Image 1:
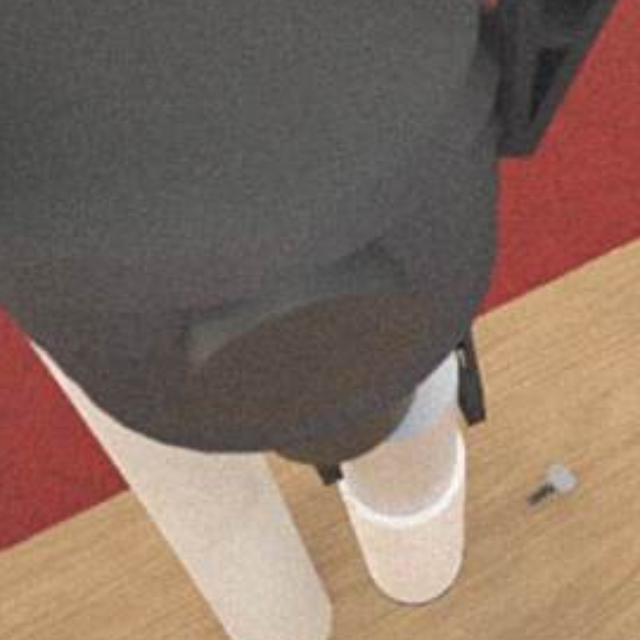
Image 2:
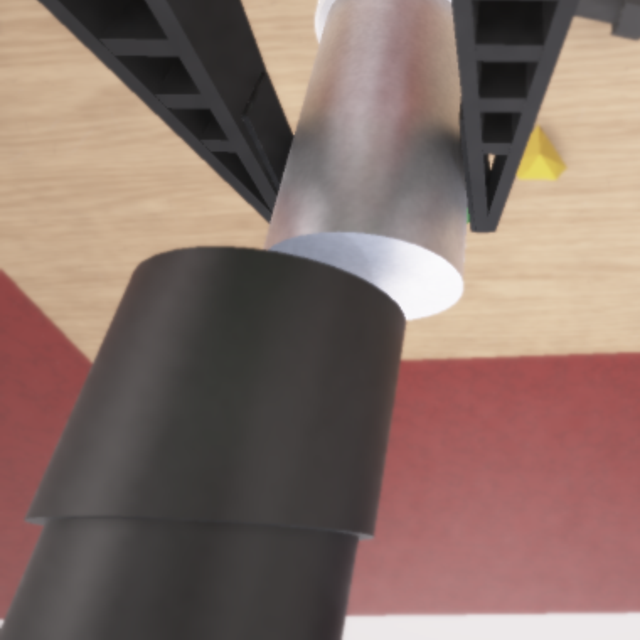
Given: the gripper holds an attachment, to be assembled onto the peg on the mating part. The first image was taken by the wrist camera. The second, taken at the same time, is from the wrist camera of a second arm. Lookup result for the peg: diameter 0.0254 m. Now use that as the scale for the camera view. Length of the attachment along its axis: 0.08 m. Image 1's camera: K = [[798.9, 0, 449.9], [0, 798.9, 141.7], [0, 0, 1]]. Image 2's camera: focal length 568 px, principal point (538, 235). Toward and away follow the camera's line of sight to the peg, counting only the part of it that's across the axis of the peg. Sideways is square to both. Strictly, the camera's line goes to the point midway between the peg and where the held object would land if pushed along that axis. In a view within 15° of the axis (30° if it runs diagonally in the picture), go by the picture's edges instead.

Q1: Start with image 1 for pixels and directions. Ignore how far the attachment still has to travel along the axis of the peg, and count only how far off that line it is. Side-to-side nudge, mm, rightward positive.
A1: 9.7 mm
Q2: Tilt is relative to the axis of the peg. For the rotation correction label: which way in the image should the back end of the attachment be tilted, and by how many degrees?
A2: Right, 2°
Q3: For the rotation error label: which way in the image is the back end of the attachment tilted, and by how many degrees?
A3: Left, 2°
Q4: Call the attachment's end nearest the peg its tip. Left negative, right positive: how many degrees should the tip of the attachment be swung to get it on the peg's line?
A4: -2°
